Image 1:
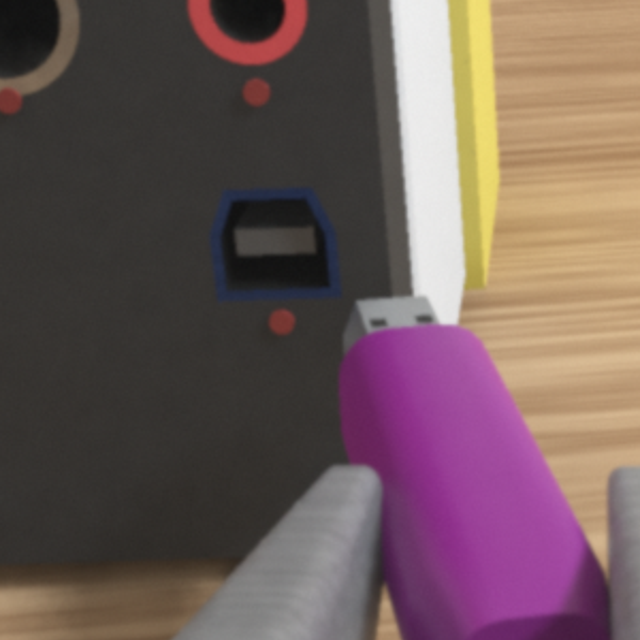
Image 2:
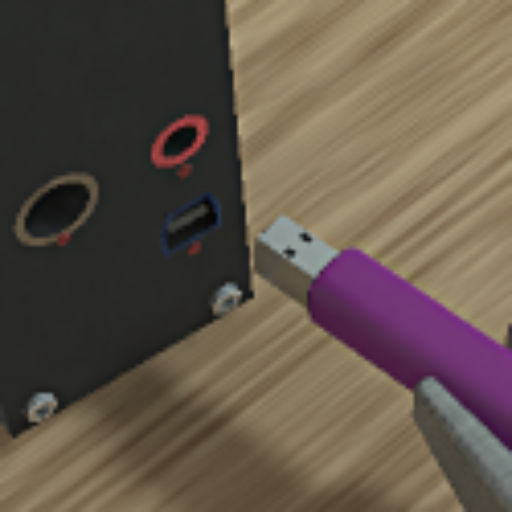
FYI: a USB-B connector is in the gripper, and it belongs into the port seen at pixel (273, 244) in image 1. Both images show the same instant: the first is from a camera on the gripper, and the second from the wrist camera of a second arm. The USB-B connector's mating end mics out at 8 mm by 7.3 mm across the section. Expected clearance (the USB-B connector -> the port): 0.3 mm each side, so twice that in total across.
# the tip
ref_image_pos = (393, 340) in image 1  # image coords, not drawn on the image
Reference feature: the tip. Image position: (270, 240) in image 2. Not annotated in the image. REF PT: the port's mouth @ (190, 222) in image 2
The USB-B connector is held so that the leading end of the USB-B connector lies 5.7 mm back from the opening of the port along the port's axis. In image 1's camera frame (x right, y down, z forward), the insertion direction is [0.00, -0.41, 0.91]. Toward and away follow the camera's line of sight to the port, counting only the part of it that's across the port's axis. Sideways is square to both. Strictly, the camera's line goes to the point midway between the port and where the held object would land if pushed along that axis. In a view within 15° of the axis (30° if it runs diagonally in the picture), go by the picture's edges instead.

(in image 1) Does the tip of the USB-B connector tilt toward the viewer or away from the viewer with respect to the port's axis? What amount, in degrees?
Away, 7°

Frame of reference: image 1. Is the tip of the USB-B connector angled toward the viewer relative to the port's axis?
No

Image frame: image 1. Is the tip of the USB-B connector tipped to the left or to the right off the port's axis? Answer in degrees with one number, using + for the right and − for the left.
-12

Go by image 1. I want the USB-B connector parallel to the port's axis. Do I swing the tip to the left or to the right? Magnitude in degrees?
Right, 12°

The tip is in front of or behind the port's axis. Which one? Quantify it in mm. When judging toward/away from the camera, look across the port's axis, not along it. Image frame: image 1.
Behind, 2.2 mm

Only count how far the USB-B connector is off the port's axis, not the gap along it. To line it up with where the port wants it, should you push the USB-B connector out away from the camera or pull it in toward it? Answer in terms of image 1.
Pull in
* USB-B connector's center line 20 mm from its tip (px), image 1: (432, 438)
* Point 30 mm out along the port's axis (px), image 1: (203, 403)
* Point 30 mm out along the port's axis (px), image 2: (309, 367)
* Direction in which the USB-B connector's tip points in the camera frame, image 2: [-0.72, -0.45, 0.52]
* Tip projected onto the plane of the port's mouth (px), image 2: (248, 214)
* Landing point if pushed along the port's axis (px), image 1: (399, 313)
